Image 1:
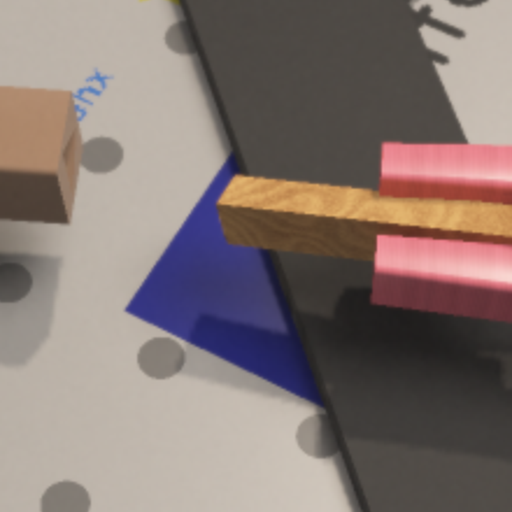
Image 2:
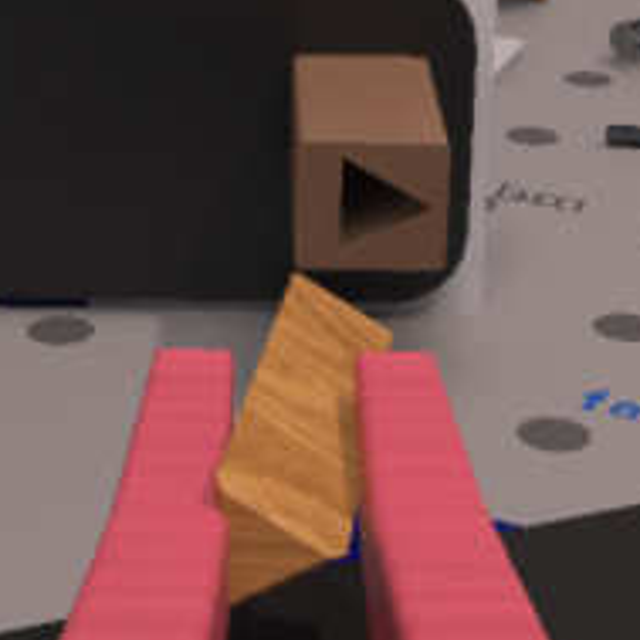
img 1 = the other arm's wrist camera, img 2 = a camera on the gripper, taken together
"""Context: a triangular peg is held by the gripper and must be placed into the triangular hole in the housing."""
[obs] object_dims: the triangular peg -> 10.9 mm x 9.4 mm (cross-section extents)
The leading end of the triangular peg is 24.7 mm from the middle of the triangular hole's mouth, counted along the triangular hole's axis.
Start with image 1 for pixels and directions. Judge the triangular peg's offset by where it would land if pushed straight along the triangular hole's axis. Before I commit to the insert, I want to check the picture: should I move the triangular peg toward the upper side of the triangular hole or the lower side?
Move it toward the upper side in the picture.
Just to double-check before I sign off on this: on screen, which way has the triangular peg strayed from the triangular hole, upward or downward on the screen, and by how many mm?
Downward, 5.8 mm
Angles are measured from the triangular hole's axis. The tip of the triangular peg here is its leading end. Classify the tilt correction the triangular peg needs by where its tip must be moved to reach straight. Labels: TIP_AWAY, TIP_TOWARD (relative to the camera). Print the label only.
TIP_TOWARD
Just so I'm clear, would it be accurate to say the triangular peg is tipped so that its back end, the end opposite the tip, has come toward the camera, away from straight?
Yes
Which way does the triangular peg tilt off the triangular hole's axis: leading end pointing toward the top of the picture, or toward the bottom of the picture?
up
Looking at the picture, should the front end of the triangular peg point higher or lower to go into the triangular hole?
lower
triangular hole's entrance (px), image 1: [70, 158]
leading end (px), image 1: [223, 207]
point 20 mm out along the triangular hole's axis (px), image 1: [196, 167]
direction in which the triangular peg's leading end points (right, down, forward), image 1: [-0.97, -0.15, 0.17]
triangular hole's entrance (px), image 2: [371, 207]
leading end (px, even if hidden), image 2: [326, 326]
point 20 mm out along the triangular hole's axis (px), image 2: [382, 283]
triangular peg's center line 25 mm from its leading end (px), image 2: [298, 418]
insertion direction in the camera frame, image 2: [0.00, -0.31, 0.95]
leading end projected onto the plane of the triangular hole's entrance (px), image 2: [319, 227]
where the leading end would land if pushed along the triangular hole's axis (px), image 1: [68, 196]
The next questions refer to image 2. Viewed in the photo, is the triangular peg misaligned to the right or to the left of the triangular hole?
Left
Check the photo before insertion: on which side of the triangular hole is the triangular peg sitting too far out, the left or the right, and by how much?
The left, 5.7 mm
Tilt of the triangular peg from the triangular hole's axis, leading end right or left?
right
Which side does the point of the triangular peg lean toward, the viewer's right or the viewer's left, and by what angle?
The viewer's right, 6.4°
